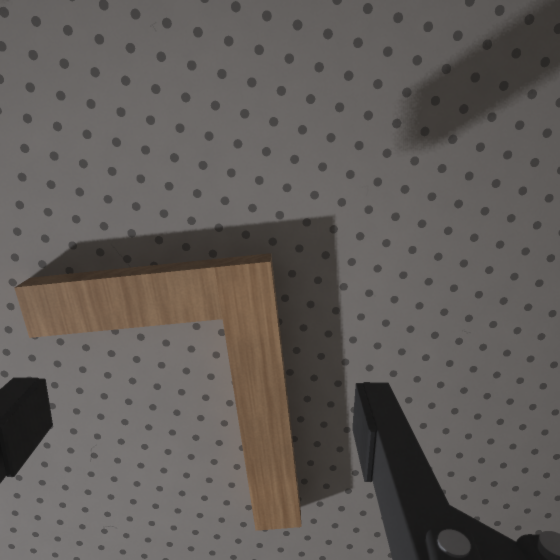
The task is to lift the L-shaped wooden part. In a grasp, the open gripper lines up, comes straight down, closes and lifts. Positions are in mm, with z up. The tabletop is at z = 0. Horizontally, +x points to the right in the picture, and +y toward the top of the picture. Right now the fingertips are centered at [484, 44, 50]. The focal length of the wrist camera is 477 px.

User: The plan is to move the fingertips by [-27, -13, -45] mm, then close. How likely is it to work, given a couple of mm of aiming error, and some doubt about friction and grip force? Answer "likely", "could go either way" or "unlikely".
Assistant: unlikely

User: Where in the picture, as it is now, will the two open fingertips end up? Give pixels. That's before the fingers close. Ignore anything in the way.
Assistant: [38, 361] and [257, 364]
